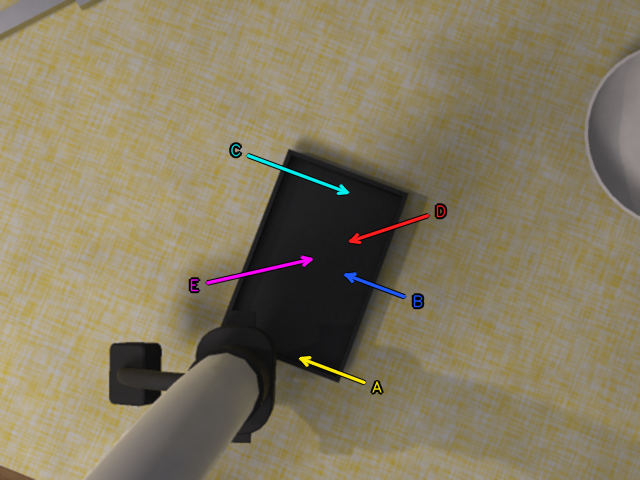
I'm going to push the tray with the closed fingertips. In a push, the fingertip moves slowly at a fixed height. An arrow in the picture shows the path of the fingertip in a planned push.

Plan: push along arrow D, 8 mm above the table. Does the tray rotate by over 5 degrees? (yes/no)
yes
